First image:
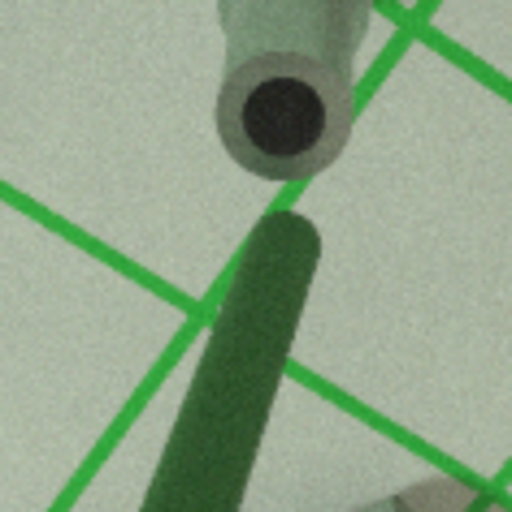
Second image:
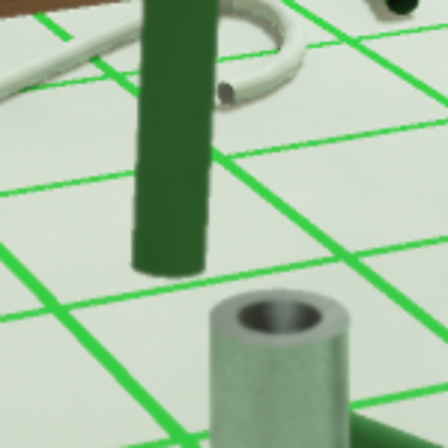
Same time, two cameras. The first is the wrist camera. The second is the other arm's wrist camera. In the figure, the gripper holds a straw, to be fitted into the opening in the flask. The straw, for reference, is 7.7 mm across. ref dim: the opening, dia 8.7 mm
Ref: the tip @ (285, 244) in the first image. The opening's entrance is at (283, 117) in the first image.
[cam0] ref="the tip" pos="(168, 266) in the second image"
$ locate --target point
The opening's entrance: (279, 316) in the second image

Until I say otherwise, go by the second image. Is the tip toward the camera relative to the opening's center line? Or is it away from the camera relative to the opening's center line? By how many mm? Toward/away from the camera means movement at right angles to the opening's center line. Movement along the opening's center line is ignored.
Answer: Away, 6.8 mm

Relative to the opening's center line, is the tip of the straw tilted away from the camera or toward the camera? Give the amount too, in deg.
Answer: Toward, 5 degrees

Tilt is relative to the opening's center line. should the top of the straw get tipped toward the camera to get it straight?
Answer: yes

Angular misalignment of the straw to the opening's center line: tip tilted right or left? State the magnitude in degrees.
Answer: Left, 3 degrees

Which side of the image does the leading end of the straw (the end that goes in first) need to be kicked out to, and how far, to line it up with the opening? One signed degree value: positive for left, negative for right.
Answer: -3°

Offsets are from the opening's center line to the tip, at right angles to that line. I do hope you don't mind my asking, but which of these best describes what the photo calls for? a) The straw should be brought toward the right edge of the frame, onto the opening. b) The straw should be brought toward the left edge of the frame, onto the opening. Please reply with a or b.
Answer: a

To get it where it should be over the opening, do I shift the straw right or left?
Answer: right
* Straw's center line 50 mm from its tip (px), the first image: (203, 471)
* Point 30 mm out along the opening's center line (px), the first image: (273, 229)
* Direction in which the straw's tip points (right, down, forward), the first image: [0.11, -0.50, 0.86]
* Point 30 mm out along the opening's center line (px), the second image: (279, 31)
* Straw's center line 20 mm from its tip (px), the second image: (177, 77)
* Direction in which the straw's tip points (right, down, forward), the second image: [-0.04, 0.95, 0.30]
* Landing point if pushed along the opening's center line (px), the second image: (168, 290)
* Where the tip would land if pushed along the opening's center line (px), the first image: (286, 234)
